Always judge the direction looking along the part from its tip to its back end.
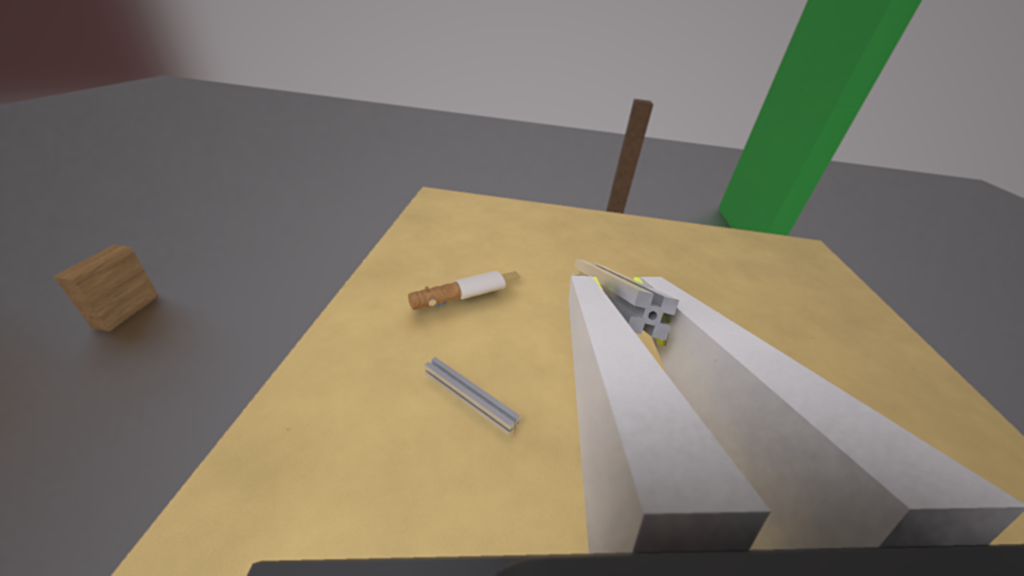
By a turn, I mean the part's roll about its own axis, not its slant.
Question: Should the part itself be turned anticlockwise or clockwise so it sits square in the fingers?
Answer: Clockwise
